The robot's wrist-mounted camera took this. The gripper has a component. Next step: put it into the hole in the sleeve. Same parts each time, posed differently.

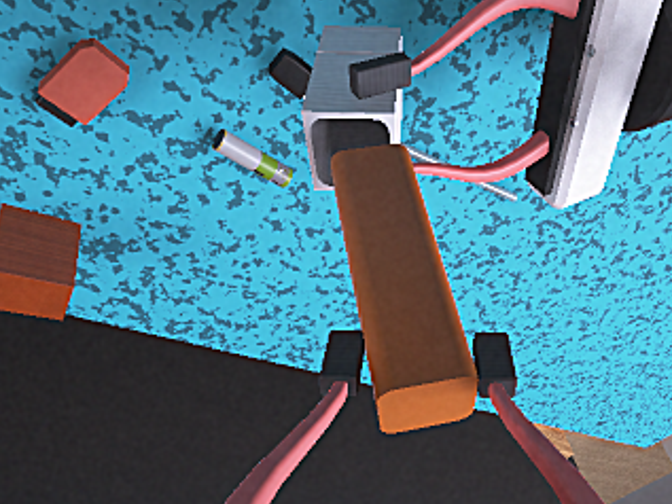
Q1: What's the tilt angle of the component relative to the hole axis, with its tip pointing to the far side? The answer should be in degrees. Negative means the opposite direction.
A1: -4
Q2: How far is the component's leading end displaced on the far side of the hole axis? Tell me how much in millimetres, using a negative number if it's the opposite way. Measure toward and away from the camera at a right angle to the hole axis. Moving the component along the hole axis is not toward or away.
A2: 2.8
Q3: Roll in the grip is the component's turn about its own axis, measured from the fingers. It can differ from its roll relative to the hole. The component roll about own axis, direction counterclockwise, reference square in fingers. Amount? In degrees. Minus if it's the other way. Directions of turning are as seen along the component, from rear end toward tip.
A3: 0
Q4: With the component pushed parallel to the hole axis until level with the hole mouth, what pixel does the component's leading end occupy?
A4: (373, 164)
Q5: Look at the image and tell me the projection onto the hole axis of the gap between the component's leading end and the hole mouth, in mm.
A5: 9.8 mm

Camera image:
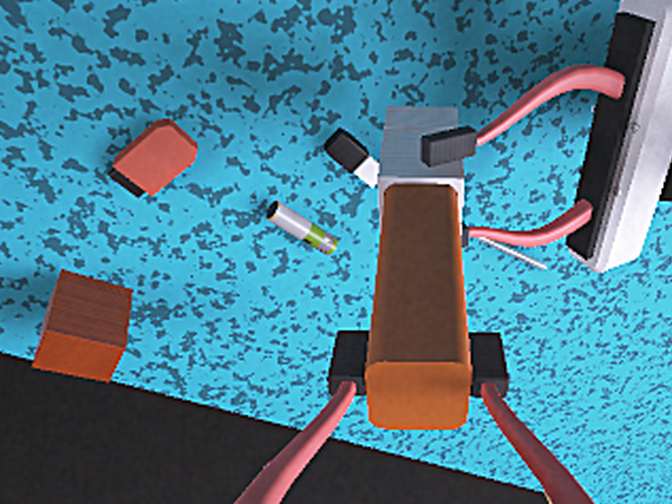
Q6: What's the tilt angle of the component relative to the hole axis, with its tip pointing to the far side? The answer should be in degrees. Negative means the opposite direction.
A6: 0
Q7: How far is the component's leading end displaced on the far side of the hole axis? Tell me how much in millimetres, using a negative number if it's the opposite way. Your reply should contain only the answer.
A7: 0.0
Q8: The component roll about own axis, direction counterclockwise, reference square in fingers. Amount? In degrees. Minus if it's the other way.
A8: 0
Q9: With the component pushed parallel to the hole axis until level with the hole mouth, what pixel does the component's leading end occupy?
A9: (420, 216)
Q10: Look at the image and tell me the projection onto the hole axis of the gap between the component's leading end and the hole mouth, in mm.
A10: 0.2 mm

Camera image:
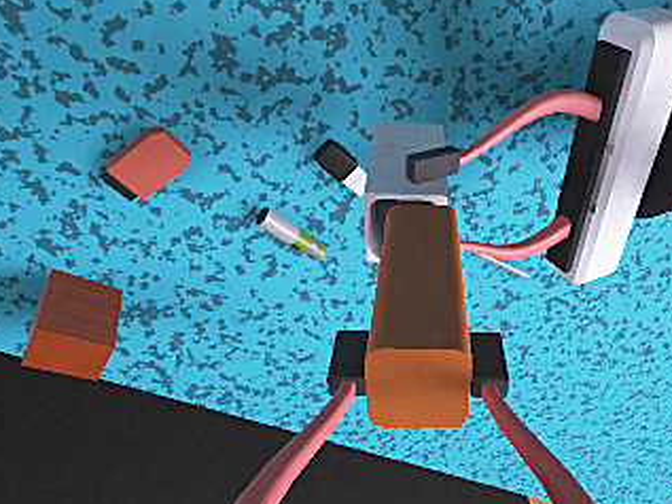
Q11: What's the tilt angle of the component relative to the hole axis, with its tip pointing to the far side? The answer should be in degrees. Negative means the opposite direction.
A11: 7
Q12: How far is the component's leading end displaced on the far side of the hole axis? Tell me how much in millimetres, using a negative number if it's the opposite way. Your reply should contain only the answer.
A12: -0.6
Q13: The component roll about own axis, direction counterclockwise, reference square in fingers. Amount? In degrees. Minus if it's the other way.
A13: 0
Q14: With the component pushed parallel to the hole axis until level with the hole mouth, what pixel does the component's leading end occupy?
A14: (421, 230)
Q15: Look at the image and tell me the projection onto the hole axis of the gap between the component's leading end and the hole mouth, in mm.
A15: 6.1 mm

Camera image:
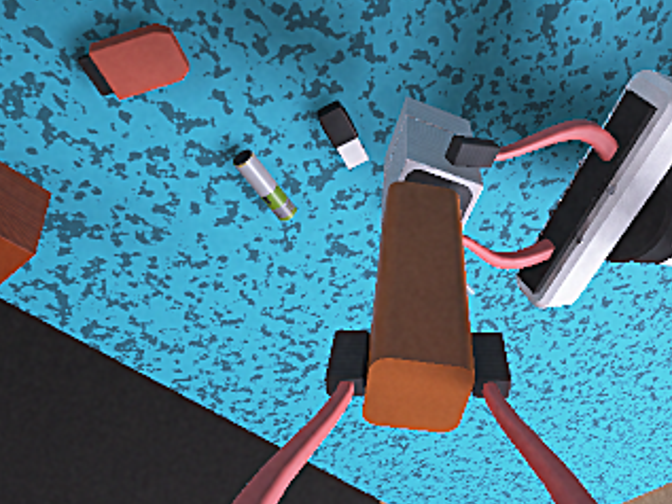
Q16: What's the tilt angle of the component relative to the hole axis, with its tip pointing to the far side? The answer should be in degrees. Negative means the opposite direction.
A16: -2
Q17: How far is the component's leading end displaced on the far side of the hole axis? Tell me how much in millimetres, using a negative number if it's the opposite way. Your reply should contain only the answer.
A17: -1.8
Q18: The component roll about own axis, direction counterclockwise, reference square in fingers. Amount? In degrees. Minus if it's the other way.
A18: -9
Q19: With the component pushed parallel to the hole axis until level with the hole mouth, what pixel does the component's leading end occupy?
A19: (419, 205)
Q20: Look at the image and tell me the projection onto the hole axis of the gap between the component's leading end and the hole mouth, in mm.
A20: 10.3 mm

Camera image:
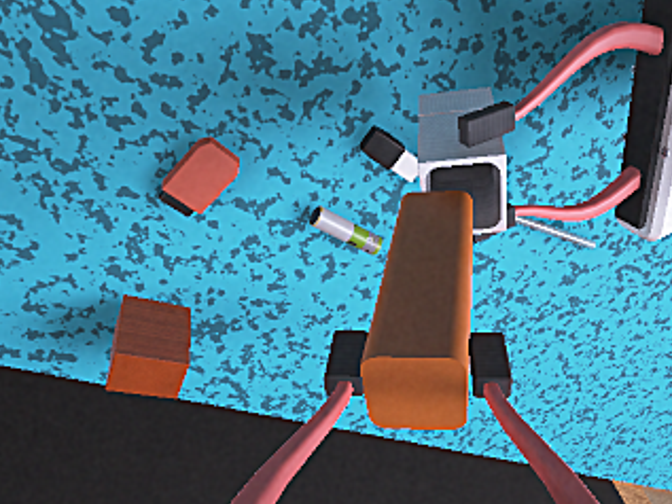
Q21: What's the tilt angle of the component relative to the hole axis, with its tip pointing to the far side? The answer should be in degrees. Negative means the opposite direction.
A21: 3
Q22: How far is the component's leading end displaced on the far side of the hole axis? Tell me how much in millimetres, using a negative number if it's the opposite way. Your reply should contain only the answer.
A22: 10.0
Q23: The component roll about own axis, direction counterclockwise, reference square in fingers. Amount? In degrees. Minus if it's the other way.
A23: 5
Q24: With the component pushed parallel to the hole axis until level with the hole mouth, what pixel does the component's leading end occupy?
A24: (437, 222)
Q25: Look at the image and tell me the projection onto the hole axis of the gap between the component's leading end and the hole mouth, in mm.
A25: 1.8 mm

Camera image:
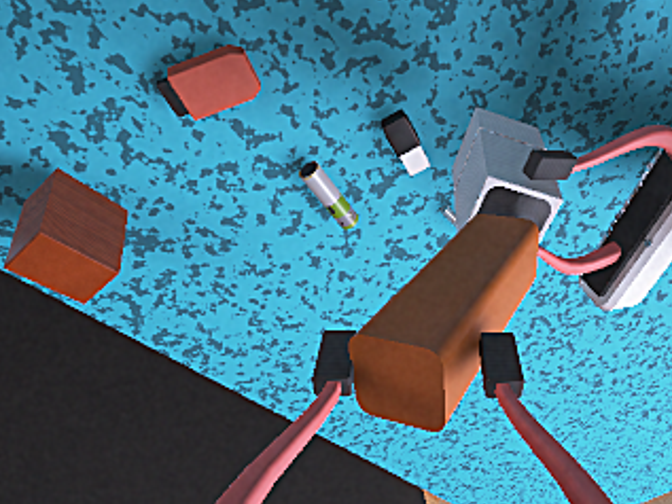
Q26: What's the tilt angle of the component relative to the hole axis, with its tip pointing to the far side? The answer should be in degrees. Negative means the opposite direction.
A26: 15
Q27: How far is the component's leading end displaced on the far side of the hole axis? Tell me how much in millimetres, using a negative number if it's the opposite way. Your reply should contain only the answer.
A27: 3.4
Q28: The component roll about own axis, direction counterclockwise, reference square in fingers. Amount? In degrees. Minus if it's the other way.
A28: 4
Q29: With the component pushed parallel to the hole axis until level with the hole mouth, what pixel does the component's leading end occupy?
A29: (499, 231)
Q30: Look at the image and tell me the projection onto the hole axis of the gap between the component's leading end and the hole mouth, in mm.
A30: 14.7 mm

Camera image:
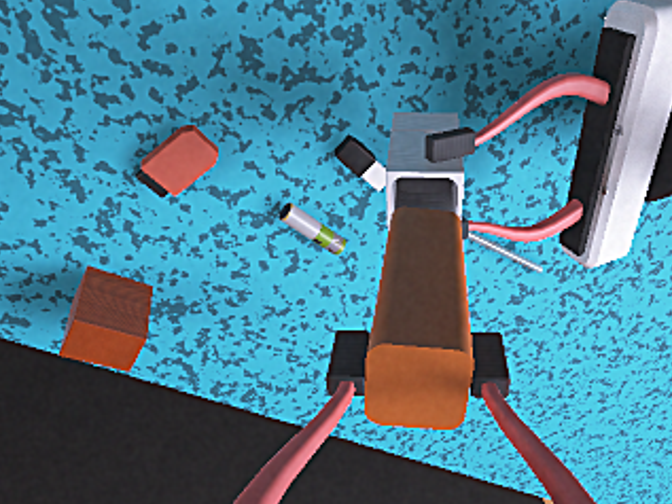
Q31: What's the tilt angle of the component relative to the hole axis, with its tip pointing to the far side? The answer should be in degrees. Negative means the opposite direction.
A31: 7
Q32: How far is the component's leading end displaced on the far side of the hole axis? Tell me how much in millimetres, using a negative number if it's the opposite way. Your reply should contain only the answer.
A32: 3.0
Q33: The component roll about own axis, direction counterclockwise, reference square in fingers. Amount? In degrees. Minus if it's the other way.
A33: -4
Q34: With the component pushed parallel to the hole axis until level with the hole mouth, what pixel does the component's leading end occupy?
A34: (424, 214)
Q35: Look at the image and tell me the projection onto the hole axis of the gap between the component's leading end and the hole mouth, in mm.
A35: 25.2 mm

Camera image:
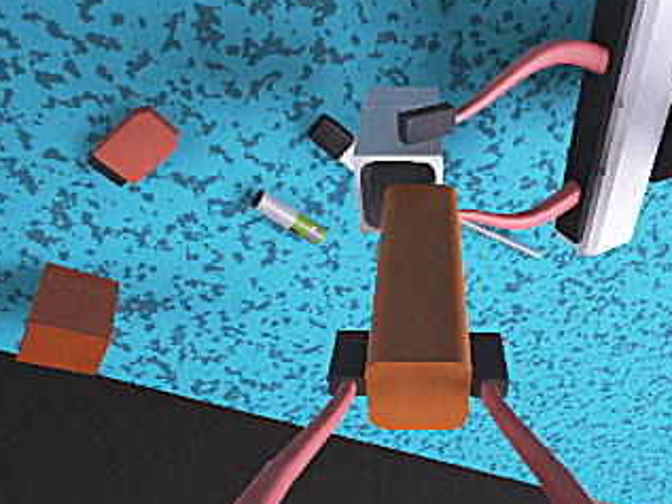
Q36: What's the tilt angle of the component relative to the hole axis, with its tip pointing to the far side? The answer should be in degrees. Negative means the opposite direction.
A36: 0
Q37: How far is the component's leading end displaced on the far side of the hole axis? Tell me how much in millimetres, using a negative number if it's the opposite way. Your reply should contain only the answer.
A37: 8.7
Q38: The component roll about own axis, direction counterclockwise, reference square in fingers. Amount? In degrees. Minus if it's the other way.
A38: 0
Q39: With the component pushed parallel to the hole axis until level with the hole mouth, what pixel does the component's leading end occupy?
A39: (420, 215)
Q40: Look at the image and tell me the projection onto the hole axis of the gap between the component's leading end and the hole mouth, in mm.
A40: 0.7 mm
